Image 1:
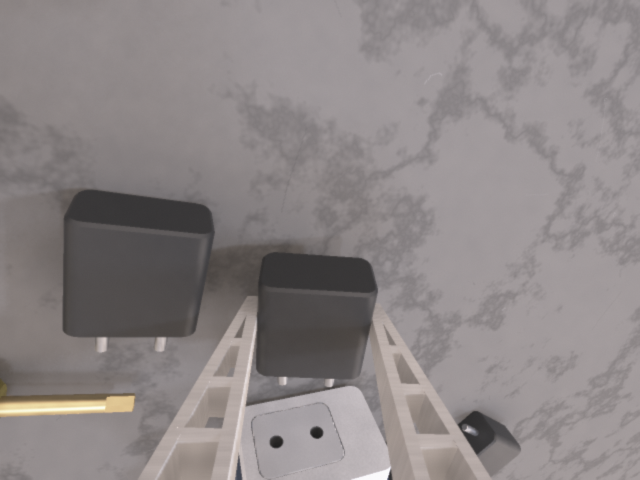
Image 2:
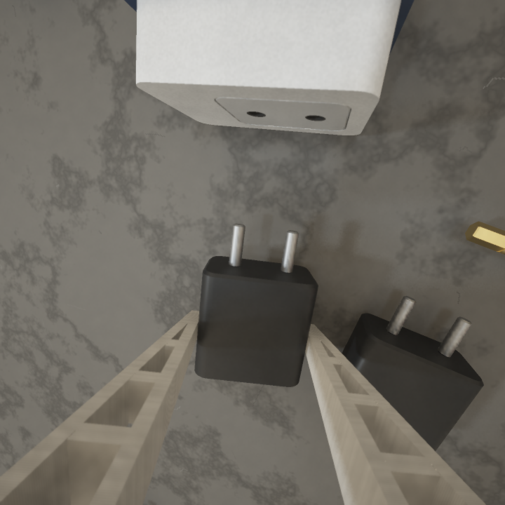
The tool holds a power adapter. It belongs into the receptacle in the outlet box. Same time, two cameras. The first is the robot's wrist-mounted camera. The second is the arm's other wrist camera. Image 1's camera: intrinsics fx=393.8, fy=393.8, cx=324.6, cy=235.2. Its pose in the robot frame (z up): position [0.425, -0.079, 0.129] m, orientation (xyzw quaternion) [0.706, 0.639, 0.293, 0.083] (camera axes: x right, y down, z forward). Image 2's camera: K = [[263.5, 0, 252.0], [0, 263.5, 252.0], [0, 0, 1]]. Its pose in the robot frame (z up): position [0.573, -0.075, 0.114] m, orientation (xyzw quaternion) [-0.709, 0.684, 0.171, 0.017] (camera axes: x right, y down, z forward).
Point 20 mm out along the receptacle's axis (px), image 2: (275, 181)
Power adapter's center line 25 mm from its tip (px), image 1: (310, 337)
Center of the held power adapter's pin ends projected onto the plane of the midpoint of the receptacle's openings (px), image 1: (298, 436)
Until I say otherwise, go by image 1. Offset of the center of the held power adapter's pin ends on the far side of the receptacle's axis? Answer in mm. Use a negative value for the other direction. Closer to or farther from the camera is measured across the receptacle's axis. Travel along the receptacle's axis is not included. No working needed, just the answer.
0.2
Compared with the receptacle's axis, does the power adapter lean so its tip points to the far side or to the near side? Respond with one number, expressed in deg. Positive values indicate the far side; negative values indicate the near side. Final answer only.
0
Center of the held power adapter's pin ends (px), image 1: (305, 382)
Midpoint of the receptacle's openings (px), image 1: (296, 437)
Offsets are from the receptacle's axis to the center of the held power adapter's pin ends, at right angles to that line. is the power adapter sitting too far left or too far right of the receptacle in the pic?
too far right
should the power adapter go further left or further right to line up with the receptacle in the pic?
further left
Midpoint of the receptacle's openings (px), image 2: (285, 116)
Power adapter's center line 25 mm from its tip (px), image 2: (257, 293)
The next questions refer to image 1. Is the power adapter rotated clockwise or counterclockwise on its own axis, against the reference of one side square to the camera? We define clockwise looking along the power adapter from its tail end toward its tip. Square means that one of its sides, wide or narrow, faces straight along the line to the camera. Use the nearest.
Counterclockwise
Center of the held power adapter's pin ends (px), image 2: (266, 227)
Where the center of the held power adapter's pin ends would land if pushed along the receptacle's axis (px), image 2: (282, 115)
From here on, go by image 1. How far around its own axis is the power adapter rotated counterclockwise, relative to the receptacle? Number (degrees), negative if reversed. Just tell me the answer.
-16
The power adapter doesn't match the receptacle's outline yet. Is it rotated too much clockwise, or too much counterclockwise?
It's rotated too much clockwise.
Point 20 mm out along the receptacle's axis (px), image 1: (300, 408)
